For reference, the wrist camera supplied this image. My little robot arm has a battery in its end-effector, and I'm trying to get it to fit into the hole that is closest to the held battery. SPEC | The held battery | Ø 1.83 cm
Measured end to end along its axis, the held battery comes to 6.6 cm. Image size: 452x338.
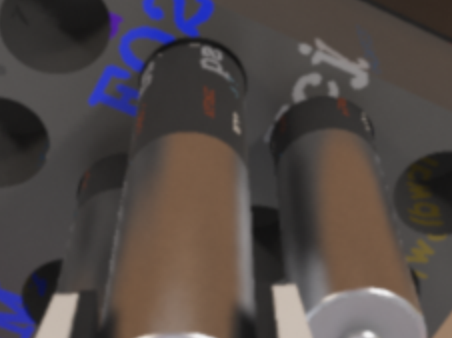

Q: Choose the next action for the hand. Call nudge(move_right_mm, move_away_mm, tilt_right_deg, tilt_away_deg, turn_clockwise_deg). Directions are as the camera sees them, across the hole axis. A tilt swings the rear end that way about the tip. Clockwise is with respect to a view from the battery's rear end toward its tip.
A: nudge(0.0, 0.1, 0, 0, 0)
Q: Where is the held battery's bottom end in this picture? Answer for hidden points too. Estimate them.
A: (192, 89)
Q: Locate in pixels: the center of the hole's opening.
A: (193, 85)
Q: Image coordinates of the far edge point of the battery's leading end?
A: (190, 133)
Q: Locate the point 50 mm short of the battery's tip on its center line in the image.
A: (180, 299)
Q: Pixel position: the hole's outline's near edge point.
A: (195, 36)
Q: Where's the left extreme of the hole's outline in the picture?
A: (138, 82)
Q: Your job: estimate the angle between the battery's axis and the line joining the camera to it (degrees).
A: 31°
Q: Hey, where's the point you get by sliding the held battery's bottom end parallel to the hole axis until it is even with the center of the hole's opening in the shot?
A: (193, 84)
